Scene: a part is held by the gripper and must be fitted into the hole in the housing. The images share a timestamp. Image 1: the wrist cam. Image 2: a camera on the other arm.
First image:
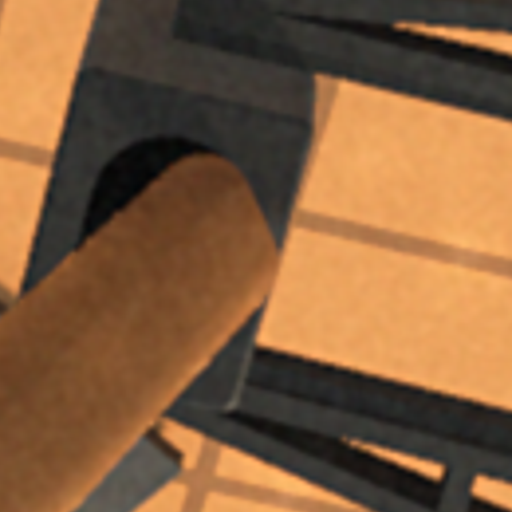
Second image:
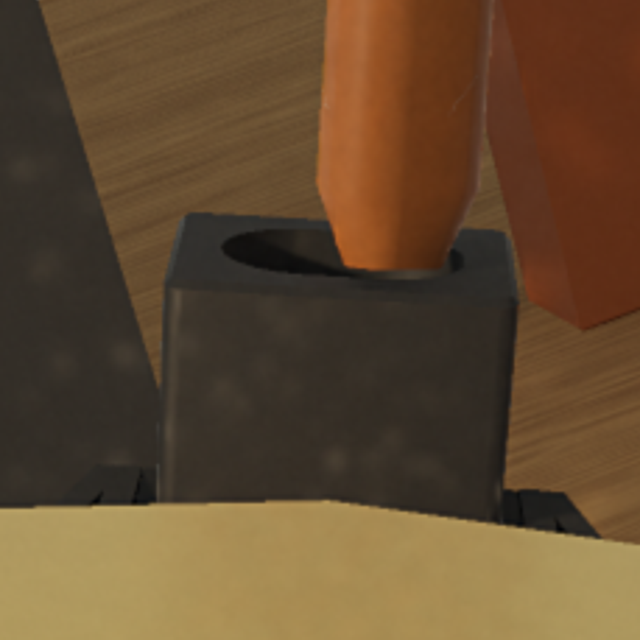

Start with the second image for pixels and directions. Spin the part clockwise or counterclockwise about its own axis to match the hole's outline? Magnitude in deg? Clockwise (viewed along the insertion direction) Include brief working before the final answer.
Across its leading end, its midline runs from (352, 266) to (433, 265)
Matched to the hole, that would run from (339, 262) to (446, 269)
So it's rolled about 41° counterclockwise
So: 41 degrees clockwise

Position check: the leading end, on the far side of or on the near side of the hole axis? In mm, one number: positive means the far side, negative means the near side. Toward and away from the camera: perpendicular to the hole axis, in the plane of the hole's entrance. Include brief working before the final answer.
The second image: leading end at (393, 266), hole at (343, 253)
The first image: leading end at (231, 219), hole at (156, 243)
Let g be the gap along the axis, d the offset away from the second image's camera, and s the offset to the right in the second image
s ≈ 2.6 mm
In the second image it looks -0.5 mm out along the axis: 0.97 g + 0.26 d = -0.5
In the first image it looks 3.9 mm across the axis (right is positive): -1.0 d + 0.09 s = 3.9
Solving: g = 0.5 mm, d = -3.7 mm
So: -3.7

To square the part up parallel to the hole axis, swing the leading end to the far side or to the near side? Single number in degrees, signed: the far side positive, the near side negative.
10

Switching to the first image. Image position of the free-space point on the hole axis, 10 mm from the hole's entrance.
(148, 287)

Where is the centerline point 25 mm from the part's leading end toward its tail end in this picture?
(138, 311)

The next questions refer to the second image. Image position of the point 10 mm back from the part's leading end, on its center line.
(407, 62)

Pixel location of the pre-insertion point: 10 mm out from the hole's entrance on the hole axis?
(355, 58)

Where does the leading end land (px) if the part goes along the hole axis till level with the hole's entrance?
(392, 276)

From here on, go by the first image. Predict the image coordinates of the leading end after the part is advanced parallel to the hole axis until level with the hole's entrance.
(232, 217)

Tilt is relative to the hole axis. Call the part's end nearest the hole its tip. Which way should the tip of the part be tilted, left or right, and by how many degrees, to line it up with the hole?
Left, 9 degrees
